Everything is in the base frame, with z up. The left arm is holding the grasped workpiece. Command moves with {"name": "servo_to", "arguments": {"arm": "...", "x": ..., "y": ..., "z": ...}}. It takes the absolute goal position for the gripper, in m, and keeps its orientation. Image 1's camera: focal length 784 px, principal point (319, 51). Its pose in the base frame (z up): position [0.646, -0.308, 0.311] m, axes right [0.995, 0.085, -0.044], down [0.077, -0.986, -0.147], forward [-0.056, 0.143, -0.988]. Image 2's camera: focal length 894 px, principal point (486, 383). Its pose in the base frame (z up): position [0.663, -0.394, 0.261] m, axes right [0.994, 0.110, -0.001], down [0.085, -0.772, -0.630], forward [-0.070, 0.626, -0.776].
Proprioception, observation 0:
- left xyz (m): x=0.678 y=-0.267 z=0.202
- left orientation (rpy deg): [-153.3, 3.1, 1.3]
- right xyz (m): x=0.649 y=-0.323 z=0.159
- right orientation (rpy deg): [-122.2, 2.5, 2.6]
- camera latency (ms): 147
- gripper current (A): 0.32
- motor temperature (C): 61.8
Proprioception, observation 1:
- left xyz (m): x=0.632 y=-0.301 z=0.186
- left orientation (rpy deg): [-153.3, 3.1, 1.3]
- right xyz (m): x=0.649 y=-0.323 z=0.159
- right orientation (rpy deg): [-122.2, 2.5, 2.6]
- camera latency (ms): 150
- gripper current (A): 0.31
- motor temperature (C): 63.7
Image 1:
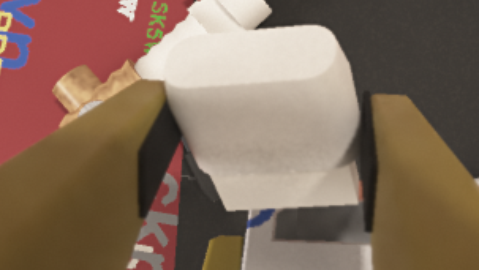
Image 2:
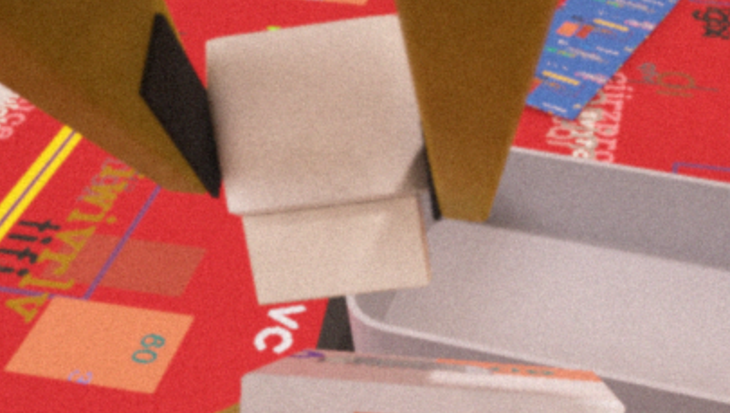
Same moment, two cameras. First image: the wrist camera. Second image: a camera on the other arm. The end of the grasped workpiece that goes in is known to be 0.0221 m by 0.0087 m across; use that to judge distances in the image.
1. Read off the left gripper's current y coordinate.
-0.301 m
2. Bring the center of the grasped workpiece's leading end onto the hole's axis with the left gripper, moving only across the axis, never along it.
{"name": "servo_to", "arguments": {"arm": "left", "x": 0.640, "y": -0.300, "z": 0.185}}
